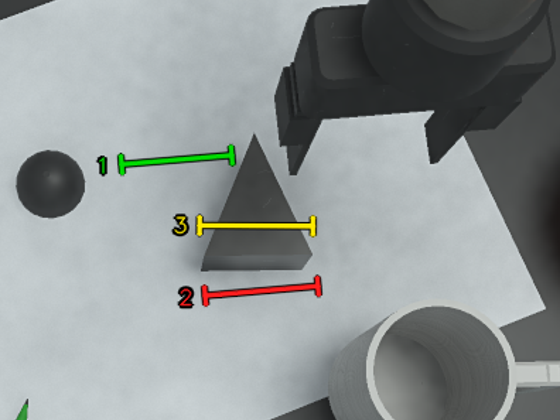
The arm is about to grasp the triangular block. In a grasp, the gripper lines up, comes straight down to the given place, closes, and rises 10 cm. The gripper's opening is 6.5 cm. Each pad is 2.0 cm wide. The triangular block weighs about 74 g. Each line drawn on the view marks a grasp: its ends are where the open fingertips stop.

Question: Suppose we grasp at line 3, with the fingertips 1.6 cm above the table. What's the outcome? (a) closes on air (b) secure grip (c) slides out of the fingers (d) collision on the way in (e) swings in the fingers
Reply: b
